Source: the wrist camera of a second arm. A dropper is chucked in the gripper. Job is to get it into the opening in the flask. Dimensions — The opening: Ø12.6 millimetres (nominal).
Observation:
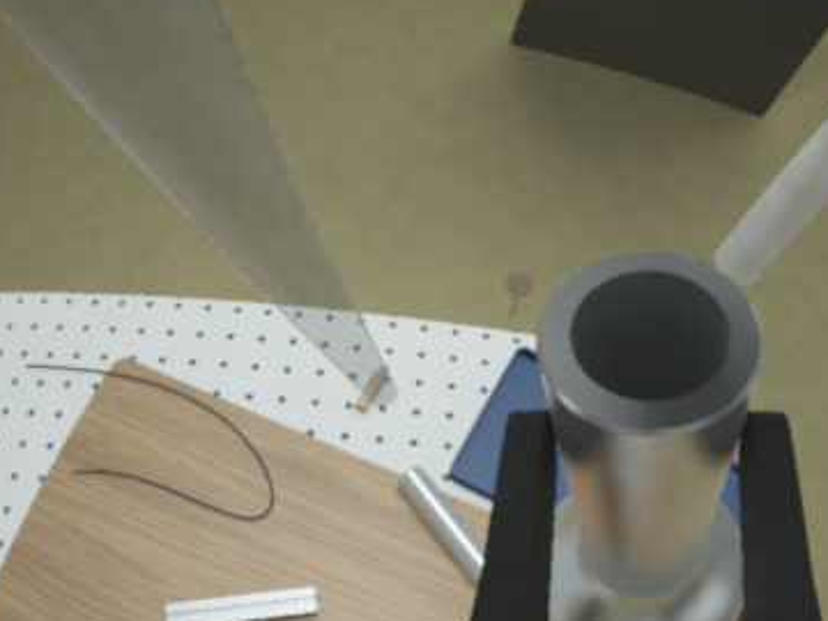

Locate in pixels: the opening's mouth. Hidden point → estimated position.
(650,331)
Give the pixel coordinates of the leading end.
(384,394)
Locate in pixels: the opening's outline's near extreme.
(676,398)
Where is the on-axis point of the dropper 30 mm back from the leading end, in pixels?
(153,59)
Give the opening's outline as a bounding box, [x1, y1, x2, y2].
[569, 270, 730, 401]
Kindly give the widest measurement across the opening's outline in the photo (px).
161 px
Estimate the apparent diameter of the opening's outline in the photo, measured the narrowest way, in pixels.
130 px
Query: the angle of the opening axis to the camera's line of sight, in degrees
35°
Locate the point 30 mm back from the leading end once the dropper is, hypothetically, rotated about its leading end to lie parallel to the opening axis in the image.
(173,47)
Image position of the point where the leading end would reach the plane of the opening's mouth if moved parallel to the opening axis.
(398,415)
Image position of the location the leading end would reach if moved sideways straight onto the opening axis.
(651,306)
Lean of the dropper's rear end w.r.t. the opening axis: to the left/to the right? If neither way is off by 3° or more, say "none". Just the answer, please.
none
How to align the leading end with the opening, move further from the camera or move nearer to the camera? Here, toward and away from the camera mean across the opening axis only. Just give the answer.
further
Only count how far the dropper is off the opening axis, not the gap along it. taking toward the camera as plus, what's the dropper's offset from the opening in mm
+1.2 mm
